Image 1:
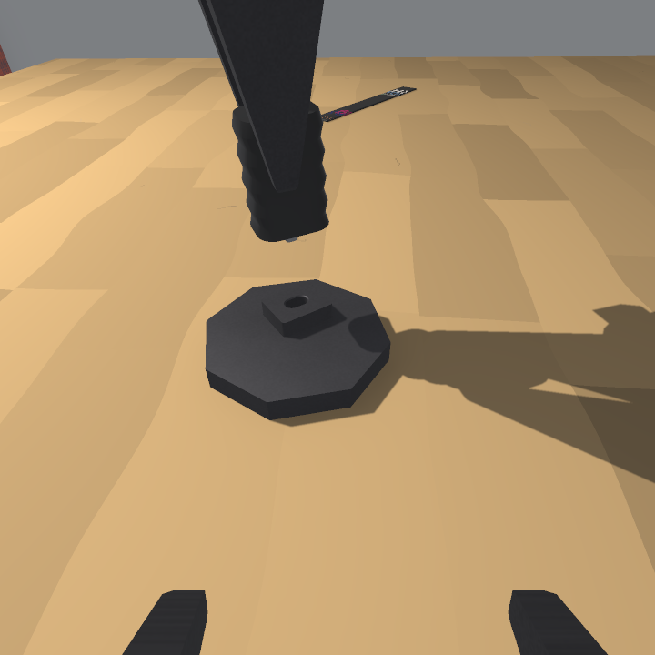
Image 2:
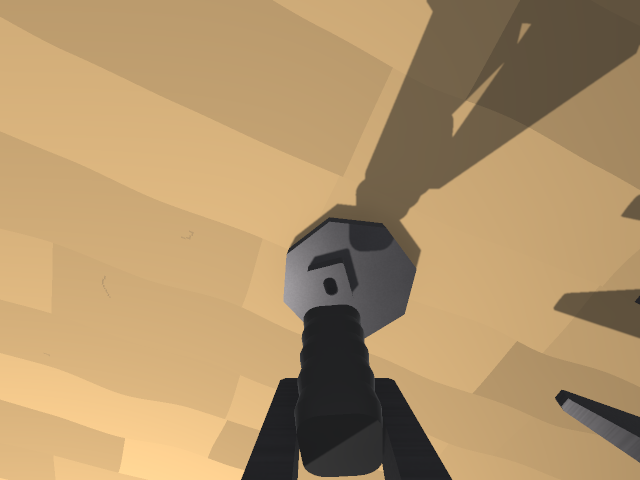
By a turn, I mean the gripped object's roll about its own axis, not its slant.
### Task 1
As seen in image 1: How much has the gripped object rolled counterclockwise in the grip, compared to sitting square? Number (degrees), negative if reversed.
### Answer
5
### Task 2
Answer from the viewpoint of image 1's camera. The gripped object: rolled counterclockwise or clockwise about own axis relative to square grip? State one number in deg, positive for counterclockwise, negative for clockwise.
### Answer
5
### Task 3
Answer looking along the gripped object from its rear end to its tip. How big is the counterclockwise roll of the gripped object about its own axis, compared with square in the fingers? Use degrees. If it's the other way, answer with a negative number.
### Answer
5
